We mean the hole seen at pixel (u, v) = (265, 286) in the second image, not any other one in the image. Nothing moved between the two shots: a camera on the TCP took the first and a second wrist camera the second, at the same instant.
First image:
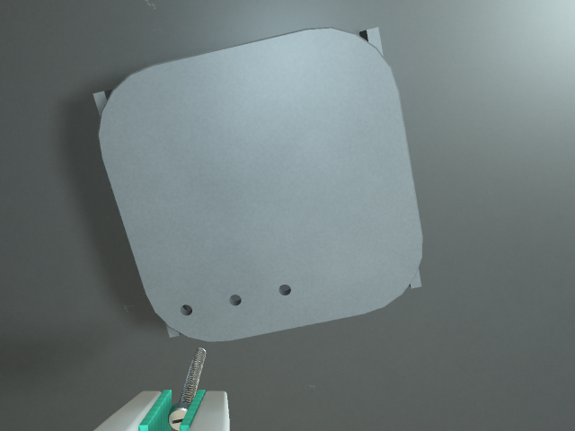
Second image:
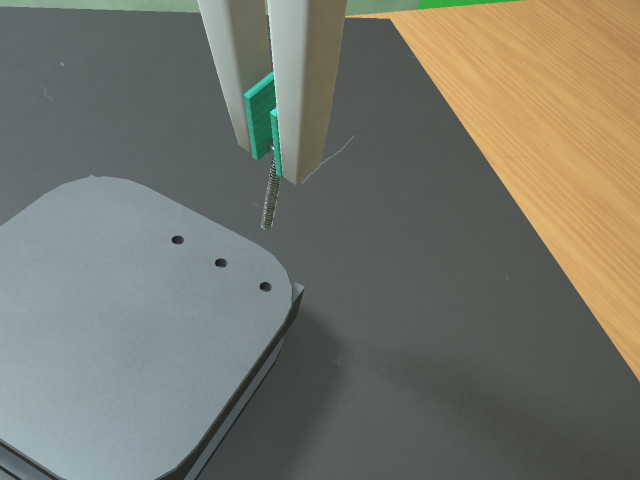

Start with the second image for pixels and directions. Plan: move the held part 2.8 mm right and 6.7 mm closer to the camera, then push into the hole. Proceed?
Yes. It's already straight, so go ahead.
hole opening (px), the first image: [186, 310]
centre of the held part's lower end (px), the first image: [200, 352]
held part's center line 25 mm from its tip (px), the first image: [182, 413]
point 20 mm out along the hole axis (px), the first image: [172, 346]
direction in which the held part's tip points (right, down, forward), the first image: [0.00, -0.28, 0.96]
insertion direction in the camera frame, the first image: [0.00, -0.28, 0.96]
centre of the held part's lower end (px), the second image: [266, 226]
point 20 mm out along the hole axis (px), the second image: [275, 236]
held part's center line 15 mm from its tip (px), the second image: [274, 182]
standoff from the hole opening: 16.0 mm
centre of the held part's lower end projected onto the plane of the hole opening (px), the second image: [259, 266]
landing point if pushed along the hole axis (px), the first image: [208, 322]
